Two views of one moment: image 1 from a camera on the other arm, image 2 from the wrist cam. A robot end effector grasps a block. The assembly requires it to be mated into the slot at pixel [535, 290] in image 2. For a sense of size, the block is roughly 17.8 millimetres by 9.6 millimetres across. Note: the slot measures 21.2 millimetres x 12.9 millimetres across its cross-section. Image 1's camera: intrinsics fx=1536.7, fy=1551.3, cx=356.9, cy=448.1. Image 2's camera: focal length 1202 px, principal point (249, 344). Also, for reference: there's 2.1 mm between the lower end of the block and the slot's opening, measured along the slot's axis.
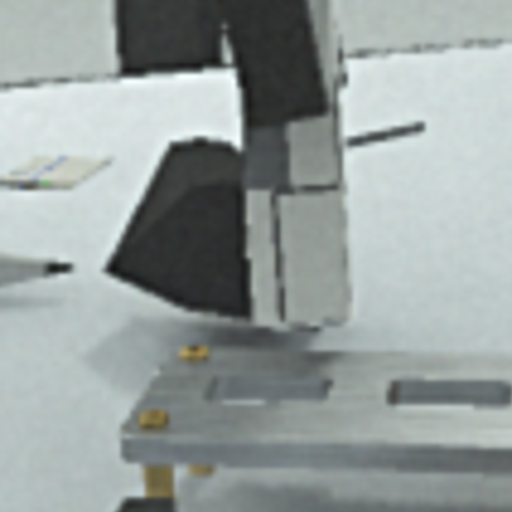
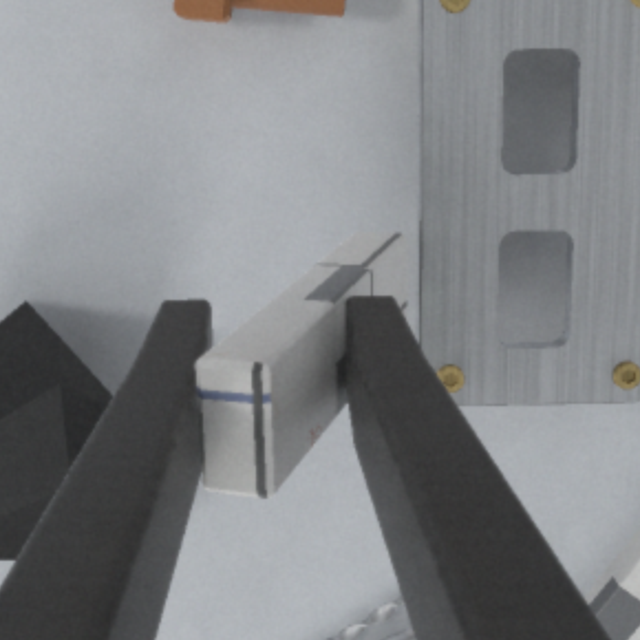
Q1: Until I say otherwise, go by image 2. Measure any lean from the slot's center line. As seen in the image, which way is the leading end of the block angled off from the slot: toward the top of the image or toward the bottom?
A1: top
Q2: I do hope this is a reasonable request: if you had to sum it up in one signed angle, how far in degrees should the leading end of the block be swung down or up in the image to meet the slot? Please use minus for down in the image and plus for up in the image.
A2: -5°
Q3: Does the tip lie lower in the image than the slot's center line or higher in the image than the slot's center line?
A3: Higher
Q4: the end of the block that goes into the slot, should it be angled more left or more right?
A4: left
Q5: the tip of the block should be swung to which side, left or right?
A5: left
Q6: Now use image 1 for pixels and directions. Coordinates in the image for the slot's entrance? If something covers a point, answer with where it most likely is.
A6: (268, 389)
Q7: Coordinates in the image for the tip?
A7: (305, 326)
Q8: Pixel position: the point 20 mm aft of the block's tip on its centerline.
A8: (298, 216)
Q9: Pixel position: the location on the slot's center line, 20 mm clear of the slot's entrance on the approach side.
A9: (263, 274)
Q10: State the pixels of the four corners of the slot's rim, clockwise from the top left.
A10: (214, 374), (334, 377), (324, 404), (199, 401)
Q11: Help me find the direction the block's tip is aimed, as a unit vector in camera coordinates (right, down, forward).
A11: [0.06, 1.00, 0.05]
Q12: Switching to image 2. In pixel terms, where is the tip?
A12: (381, 280)
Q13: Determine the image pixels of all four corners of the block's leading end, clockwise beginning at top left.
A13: (359, 235), (402, 237), (402, 325), (360, 322)
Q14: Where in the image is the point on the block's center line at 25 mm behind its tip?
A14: (340, 321)
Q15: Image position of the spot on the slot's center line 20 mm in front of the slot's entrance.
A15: (561, 313)
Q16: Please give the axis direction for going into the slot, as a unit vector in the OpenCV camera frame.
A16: [0.02, -0.23, 0.97]
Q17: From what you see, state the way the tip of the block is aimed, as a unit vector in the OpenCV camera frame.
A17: [0.35, -0.30, 0.89]
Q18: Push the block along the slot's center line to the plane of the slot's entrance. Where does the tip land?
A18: (380, 278)
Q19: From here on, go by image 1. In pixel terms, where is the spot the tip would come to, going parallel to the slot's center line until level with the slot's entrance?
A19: (306, 336)
